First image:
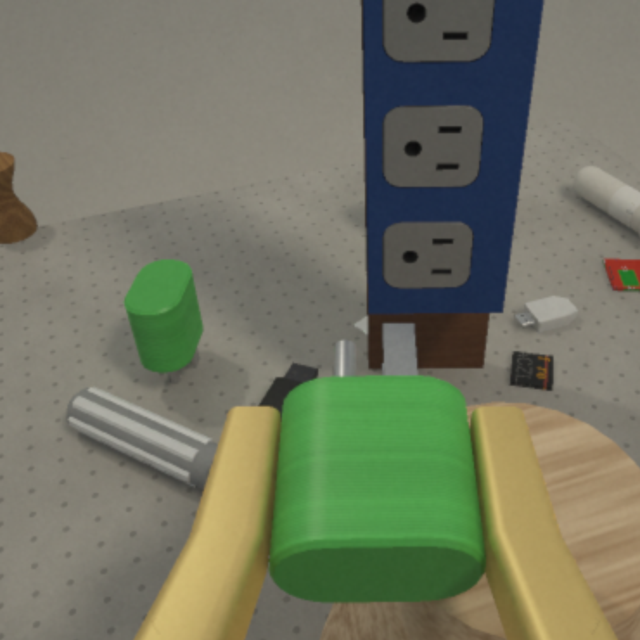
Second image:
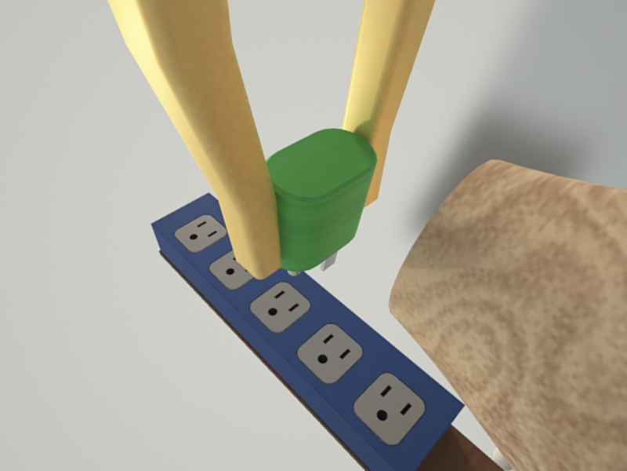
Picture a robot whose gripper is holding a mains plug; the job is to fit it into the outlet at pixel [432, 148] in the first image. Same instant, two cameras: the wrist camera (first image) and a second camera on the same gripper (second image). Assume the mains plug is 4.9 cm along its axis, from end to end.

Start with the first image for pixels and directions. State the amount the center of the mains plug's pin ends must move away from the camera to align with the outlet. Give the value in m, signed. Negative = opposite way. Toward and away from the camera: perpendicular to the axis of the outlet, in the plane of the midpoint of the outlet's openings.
0.0031
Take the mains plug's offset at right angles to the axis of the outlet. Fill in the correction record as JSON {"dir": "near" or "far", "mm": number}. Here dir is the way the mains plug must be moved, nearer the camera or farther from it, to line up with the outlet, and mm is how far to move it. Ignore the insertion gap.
{"dir": "far", "mm": 3.1}
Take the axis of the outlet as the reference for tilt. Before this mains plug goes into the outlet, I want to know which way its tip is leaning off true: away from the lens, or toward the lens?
Toward the lens
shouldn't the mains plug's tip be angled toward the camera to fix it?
no
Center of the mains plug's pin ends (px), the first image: (373, 345)
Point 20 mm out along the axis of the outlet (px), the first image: (436, 181)
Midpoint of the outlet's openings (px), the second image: (330, 352)
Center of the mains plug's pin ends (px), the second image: (305, 262)
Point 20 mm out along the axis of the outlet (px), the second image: (332, 333)
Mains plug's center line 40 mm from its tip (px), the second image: (318, 184)
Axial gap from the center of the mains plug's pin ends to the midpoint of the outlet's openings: 0.0902 m
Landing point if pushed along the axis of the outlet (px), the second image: (303, 371)
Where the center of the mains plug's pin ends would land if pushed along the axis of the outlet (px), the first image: (373, 144)
